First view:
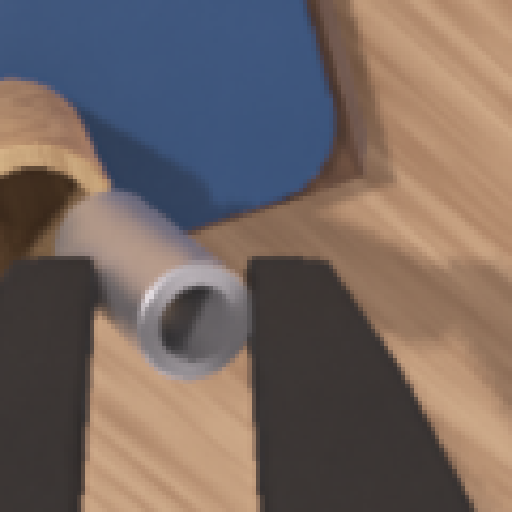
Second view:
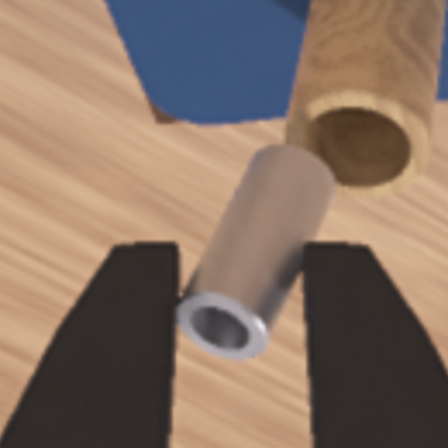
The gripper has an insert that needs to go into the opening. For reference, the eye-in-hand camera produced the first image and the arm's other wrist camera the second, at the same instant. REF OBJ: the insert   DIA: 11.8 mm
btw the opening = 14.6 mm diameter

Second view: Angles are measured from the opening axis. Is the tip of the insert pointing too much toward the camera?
Yes
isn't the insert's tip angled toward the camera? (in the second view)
yes
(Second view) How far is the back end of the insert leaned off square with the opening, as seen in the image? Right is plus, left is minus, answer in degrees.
-11°
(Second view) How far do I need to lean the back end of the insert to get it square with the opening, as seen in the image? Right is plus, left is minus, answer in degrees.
11°
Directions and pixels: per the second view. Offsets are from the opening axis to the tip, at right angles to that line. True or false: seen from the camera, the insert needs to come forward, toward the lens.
True
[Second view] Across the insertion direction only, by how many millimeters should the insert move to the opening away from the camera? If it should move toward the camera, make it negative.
-1 mm
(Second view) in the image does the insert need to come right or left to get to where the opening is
right
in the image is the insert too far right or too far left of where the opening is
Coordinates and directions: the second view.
too far left
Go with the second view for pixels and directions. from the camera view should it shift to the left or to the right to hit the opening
to the right
